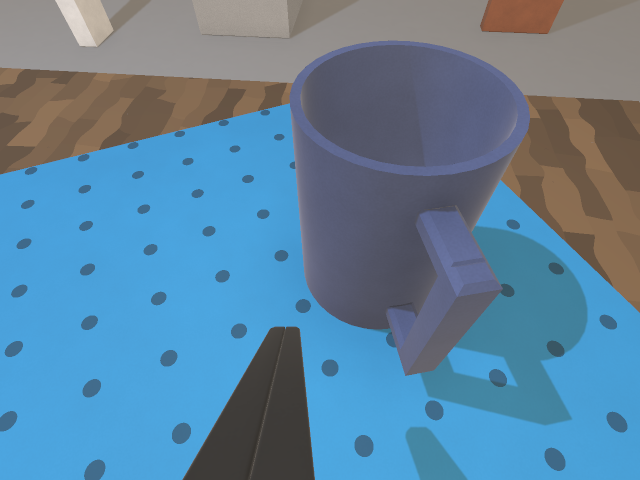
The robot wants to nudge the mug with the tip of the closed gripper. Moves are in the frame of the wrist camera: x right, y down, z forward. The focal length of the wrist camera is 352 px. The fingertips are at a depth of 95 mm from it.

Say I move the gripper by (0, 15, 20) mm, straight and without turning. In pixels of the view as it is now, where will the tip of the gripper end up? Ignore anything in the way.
(292, 362)

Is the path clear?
Yes

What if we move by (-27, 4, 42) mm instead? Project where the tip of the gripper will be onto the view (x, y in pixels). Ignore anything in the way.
(226, 314)

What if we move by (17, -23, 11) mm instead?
(346, 248)

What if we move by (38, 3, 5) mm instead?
(421, 338)
